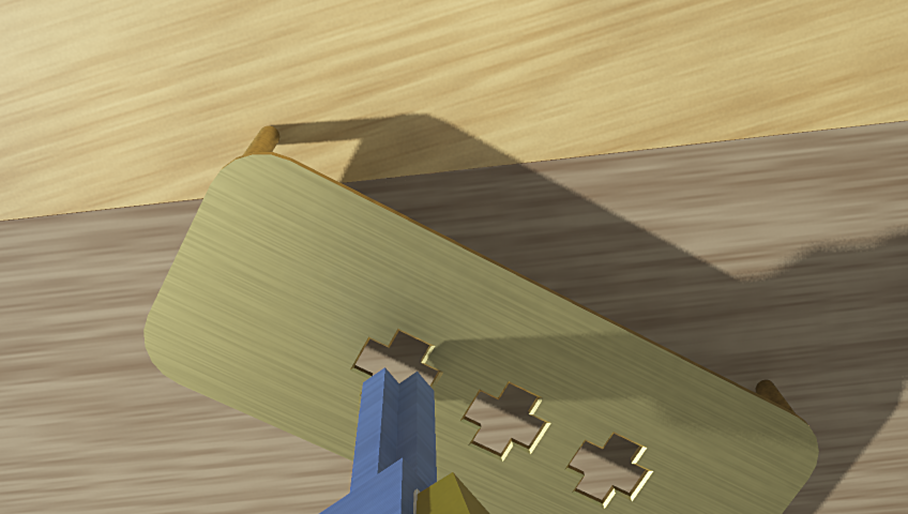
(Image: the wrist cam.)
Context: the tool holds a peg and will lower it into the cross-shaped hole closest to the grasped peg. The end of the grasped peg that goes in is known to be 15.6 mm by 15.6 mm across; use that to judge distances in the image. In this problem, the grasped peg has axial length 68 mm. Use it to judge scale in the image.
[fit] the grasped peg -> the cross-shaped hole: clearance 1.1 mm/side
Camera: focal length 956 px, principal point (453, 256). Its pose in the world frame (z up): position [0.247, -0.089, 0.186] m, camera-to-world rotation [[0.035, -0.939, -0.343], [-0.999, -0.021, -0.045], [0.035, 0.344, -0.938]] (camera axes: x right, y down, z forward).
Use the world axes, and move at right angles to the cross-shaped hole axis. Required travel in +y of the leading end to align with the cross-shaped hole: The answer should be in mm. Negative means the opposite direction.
0

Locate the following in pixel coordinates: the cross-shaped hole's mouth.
(396, 371)

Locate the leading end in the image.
(396, 399)

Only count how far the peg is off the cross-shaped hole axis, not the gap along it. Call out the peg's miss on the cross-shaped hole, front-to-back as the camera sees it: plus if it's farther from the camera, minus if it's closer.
+1 mm

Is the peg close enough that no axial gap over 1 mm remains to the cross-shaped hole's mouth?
No

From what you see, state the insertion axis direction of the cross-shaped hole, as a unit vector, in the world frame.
[0.00, 0.00, -1.00]

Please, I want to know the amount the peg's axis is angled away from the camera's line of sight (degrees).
29°

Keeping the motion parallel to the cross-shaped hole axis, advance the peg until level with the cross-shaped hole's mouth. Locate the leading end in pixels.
(397, 374)

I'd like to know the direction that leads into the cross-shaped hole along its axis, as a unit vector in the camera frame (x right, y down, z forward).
[-0.03, -0.34, 0.94]

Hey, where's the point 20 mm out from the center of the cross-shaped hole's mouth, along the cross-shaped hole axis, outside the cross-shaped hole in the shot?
(394, 415)

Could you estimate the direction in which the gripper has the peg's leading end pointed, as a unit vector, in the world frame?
[0.00, 0.00, -1.00]

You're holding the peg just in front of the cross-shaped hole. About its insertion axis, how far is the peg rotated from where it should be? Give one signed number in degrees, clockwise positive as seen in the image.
+25°

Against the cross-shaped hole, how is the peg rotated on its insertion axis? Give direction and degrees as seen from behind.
Clockwise 25°

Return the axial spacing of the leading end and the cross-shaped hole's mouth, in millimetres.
11 mm
